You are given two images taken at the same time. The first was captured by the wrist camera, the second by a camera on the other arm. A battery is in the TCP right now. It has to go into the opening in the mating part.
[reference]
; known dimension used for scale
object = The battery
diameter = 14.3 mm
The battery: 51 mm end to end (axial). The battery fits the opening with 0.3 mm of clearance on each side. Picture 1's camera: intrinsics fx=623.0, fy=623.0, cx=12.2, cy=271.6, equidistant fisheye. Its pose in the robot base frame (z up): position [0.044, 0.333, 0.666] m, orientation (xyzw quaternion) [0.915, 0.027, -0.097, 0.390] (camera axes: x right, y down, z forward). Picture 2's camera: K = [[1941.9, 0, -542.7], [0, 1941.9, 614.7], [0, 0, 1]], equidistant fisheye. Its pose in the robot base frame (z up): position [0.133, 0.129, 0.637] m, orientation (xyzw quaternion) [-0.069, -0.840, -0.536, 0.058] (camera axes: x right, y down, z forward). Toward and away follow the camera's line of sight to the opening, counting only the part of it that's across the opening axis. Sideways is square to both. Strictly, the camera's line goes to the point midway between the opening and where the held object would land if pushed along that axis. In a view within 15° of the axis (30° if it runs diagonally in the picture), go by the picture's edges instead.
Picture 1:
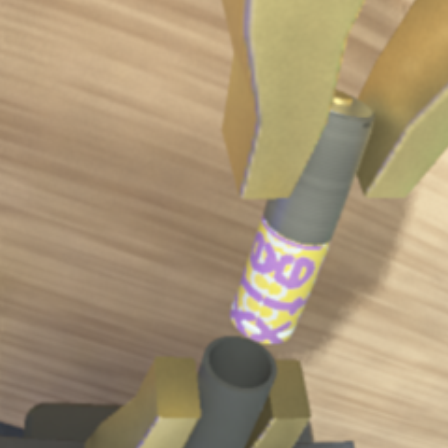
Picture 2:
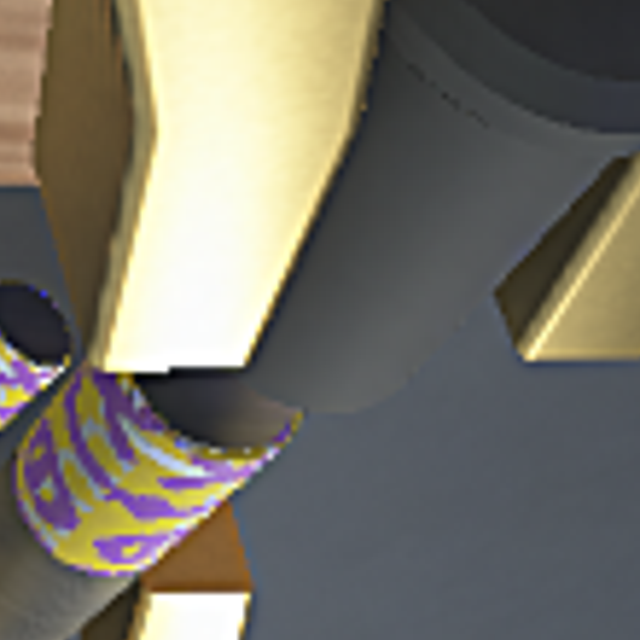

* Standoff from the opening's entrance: 12.3 mm
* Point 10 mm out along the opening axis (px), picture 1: [251, 330]
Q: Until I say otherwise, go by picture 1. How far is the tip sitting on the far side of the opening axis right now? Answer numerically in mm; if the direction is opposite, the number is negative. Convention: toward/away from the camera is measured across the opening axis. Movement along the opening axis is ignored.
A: +1.2
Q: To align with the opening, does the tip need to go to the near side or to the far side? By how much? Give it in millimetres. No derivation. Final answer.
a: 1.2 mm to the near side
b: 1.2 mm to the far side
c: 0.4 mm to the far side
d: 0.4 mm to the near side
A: a
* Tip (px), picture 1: [261, 321]
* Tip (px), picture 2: [216, 361]
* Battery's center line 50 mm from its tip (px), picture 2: [8, 585]
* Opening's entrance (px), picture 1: [240, 363]
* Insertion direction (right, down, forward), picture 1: [0.00, 0.78, 0.63]
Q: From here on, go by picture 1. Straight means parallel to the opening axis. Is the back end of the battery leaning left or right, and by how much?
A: Right, 2°
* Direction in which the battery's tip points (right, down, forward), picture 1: [-0.05, 0.79, 0.62]
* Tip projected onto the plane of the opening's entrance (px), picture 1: [247, 361]
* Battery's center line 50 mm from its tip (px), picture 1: [337, 101]
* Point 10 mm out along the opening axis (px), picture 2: [252, 353]
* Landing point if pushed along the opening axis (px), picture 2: [279, 277]
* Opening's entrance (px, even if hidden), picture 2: [305, 284]
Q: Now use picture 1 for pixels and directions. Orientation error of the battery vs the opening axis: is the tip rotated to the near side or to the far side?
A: Near side
